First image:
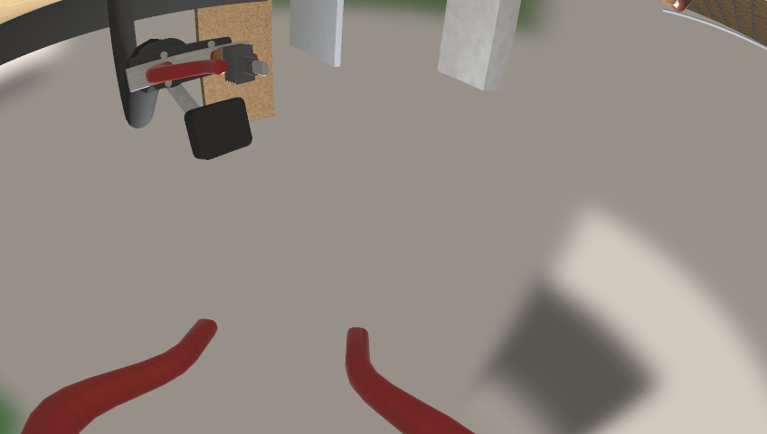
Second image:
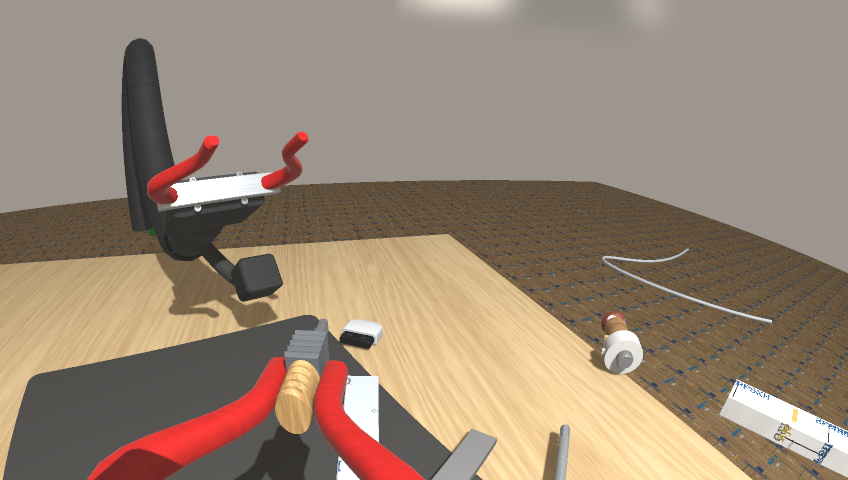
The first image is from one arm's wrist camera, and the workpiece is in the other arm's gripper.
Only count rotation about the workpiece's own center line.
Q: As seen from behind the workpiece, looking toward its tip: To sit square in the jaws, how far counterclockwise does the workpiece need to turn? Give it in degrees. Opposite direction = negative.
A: 0
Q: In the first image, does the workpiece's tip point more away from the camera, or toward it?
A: Toward
